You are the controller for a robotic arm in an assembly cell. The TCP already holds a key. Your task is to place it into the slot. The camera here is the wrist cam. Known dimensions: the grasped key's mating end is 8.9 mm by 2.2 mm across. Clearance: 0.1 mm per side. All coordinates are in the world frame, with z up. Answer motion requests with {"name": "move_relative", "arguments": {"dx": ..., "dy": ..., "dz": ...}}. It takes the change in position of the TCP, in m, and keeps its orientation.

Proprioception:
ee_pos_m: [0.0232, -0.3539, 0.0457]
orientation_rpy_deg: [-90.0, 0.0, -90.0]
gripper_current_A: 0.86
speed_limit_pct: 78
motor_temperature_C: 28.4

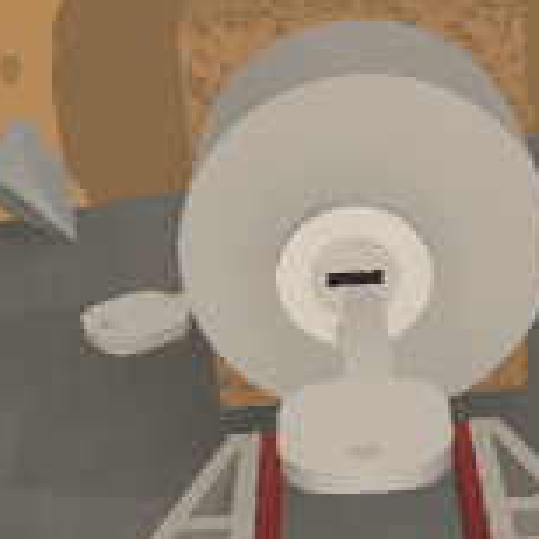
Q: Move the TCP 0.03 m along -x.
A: {"name": "move_relative", "arguments": {"dx": -0.0300, "dy": 0.0000, "dz": 0.0000}}
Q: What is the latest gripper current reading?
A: 0.86 A
